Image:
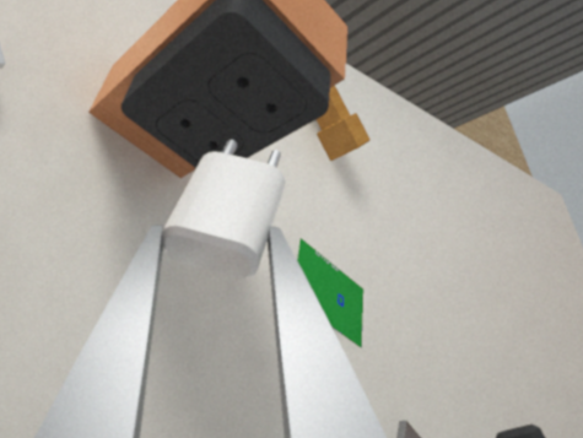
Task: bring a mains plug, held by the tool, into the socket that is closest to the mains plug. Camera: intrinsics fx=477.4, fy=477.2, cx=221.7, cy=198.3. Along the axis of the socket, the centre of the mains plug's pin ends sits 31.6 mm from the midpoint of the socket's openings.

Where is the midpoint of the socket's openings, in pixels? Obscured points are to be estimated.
[257, 96]

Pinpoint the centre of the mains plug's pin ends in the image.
[254, 148]

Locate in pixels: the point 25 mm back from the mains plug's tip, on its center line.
[237, 187]

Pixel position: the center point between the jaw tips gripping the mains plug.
[215, 232]

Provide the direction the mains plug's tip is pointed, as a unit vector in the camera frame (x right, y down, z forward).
[0.31, -0.67, 0.67]

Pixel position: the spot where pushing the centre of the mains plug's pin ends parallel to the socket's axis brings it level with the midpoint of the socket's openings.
[263, 98]

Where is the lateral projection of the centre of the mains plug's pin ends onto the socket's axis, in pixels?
[246, 145]

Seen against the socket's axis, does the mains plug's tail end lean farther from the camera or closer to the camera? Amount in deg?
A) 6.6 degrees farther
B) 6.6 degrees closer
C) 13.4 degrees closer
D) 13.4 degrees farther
B

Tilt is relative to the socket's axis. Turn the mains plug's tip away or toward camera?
toward

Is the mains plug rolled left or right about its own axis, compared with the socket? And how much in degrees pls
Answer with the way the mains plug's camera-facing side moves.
43.0 degrees left

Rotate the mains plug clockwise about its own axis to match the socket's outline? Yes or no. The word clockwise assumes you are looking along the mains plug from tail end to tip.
Yes

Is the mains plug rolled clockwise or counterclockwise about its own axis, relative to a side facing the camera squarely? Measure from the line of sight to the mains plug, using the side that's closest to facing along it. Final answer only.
Counterclockwise

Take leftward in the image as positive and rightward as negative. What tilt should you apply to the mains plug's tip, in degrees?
8.1°
